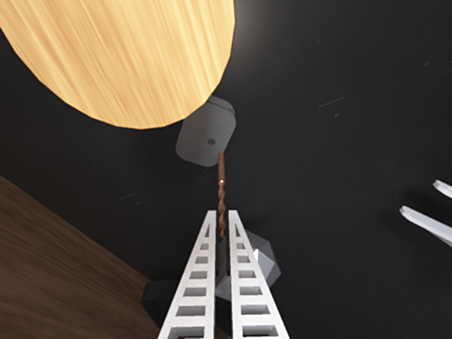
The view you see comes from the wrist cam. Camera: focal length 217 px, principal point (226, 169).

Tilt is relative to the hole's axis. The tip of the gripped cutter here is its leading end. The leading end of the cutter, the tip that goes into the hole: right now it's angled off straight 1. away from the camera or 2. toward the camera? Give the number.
2

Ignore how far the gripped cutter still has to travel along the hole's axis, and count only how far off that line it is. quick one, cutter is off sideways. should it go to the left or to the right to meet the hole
to the left

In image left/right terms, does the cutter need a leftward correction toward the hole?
Yes

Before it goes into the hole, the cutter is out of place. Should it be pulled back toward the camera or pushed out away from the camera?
Pulled back
